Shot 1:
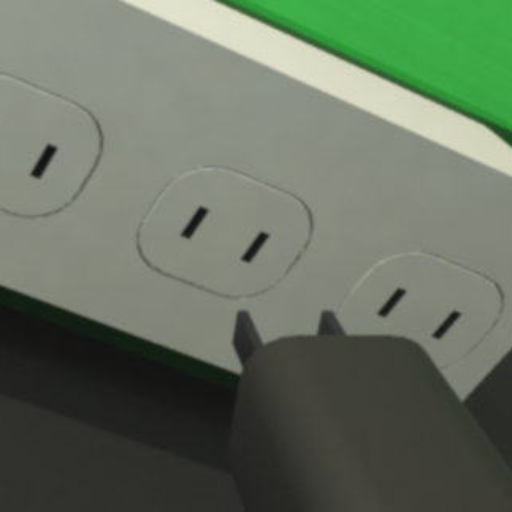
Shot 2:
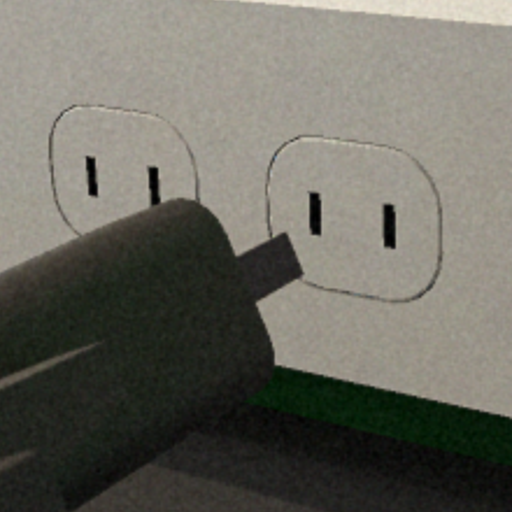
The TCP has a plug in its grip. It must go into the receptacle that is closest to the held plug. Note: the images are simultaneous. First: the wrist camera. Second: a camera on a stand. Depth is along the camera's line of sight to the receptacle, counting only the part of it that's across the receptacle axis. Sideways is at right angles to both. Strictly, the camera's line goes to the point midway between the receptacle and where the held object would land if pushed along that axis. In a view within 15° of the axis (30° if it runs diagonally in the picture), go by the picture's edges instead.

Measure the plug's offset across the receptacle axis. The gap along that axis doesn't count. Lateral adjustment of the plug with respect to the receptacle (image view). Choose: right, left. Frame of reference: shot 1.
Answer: Left
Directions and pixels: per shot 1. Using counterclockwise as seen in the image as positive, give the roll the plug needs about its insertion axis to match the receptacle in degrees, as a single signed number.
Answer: -25
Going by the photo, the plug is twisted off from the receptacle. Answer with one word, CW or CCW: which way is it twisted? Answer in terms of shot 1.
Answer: CCW
